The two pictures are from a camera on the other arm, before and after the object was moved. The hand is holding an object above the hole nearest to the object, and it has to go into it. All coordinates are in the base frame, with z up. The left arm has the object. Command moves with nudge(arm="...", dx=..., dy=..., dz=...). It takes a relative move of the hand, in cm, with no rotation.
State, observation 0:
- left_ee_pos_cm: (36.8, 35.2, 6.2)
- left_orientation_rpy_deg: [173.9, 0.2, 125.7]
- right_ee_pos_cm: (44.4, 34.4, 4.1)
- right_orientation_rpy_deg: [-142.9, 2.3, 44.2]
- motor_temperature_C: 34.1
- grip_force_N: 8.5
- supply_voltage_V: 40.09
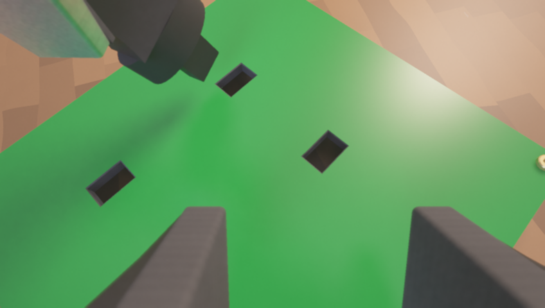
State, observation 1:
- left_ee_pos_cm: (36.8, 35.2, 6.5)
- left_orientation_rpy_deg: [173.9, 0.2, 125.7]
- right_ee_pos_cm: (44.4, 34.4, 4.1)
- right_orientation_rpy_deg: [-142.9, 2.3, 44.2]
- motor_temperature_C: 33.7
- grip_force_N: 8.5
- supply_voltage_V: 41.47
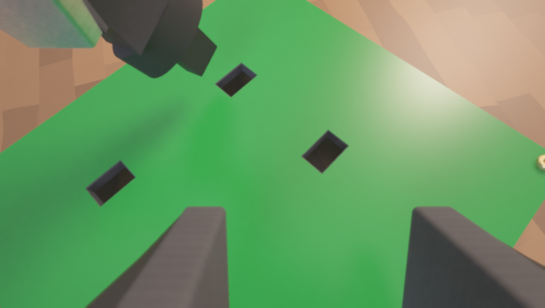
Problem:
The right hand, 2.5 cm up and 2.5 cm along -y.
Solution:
nudge(arm="right", dx=0.0, dy=-2.5, dz=2.5)
